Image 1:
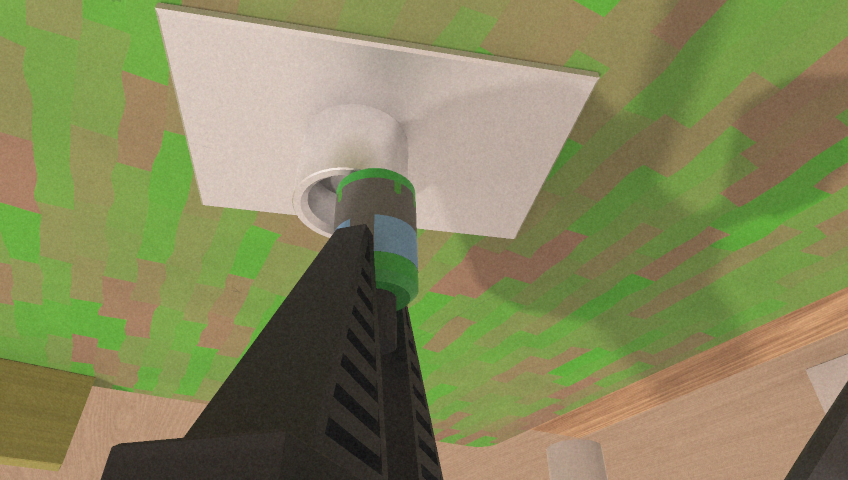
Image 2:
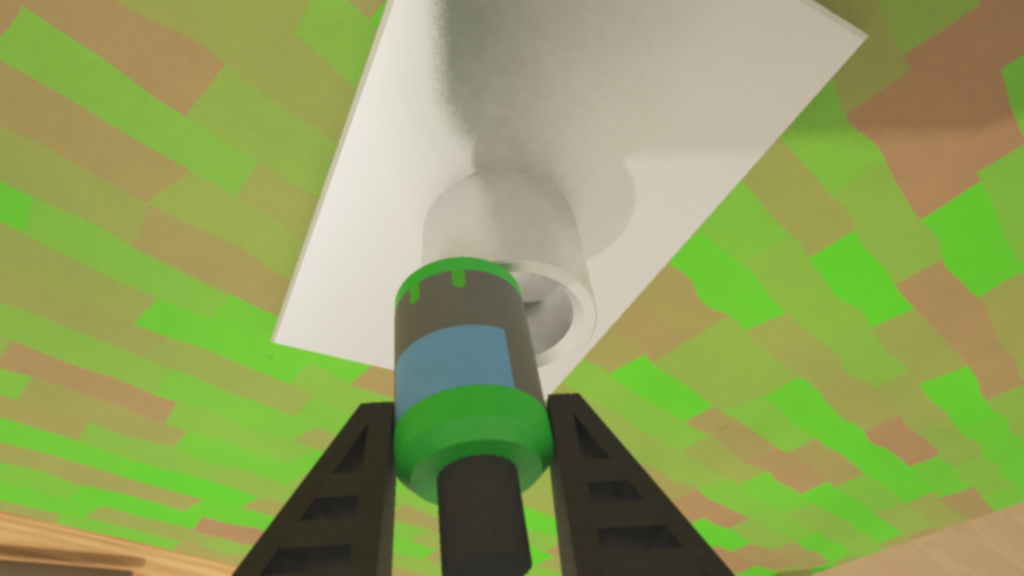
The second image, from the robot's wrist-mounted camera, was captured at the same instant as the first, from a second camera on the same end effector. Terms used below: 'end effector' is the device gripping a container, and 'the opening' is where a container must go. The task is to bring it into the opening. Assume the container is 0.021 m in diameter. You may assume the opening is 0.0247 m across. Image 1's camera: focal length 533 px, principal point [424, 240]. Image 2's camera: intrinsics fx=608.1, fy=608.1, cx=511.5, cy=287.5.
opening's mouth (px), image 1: [349, 208]
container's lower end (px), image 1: [376, 188]
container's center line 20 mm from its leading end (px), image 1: [375, 251]
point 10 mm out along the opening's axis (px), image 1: [346, 236]
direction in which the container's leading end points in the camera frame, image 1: [-0.04, -0.83, 0.55]
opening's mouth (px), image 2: [508, 327]
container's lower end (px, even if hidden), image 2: [458, 296]
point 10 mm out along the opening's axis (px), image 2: [512, 370]
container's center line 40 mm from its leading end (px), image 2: [482, 528]
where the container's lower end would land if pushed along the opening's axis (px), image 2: [457, 285]
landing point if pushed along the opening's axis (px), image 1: [376, 181]
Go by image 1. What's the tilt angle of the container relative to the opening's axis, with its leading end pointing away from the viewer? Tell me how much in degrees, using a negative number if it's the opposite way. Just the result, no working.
-3
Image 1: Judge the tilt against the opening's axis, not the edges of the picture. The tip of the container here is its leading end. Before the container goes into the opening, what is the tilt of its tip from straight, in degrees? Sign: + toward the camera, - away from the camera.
+3°
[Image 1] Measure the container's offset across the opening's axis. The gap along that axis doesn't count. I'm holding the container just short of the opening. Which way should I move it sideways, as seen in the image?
Left.
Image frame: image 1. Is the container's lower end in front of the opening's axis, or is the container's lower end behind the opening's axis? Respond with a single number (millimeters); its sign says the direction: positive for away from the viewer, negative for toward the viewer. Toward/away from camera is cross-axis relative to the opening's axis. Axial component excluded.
-12.8
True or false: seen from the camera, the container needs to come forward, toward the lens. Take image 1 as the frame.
False
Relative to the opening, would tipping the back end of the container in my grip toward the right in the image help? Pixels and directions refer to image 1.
No
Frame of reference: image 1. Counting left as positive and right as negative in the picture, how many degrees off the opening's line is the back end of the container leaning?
-2°
